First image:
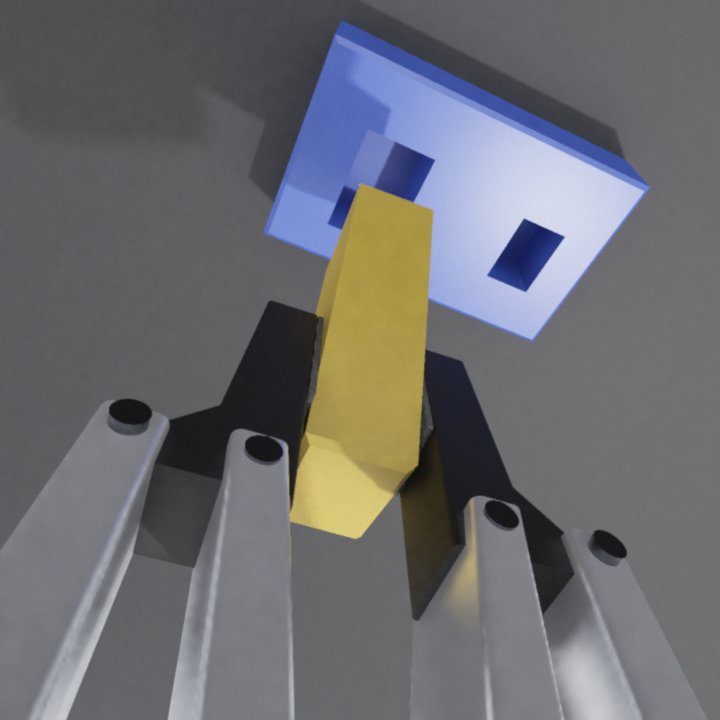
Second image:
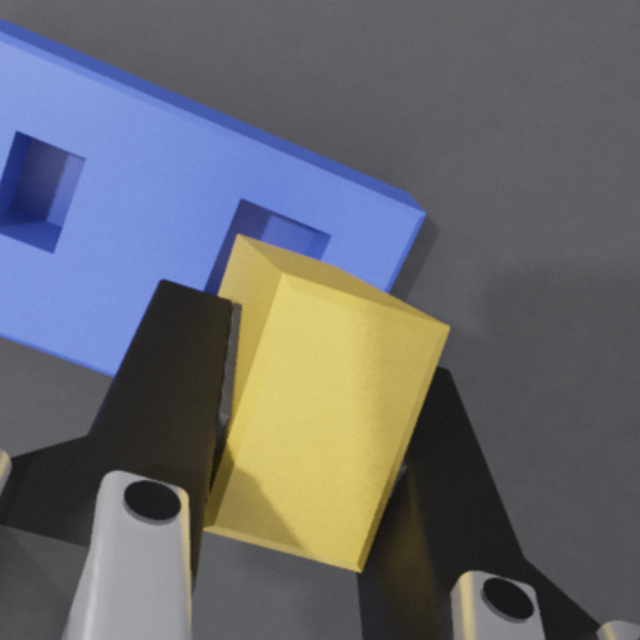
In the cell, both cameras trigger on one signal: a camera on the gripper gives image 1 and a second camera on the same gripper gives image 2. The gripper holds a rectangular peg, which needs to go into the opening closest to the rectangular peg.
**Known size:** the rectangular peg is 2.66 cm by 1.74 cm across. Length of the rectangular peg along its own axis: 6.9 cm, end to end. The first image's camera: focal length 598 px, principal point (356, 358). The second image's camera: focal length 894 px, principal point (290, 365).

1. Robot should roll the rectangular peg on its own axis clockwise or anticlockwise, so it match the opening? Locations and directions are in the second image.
clockwise

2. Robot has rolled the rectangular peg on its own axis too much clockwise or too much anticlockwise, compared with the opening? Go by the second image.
anticlockwise
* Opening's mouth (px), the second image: (259, 282)
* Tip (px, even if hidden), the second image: (261, 323)
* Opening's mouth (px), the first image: (379, 193)

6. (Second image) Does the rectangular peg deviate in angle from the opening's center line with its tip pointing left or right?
Left

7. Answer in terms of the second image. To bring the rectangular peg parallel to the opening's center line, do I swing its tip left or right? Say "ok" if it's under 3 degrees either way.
Right
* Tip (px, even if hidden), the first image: (377, 239)
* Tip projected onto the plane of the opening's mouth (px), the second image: (258, 279)
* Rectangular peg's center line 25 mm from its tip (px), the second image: (277, 349)

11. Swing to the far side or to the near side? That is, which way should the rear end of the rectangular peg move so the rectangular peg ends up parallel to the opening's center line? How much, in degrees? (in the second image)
10 degrees to the far side

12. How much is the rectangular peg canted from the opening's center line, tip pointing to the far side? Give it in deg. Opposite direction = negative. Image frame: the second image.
10
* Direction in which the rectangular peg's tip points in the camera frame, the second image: [-0.12, -0.20, 0.97]
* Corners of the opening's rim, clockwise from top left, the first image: (368, 129), (435, 160), (389, 249), (327, 223)
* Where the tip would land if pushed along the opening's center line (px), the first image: (379, 195)
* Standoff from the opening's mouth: 26.9 mm
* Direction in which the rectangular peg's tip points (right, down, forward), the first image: [0.12, -0.73, 0.67]
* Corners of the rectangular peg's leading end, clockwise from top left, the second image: (241, 242), (324, 269), (280, 400), (198, 376)
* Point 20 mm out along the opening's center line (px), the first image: (377, 224)

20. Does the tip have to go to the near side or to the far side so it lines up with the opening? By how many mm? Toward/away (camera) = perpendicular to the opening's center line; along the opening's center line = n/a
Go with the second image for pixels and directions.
0.6 mm to the far side
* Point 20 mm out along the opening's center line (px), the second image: (261, 313)
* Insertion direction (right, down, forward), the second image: [-0.05, -0.37, 0.93]

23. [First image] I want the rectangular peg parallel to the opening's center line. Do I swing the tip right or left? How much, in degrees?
4 degrees left

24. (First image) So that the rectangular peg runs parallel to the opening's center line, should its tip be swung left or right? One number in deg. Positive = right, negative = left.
-4
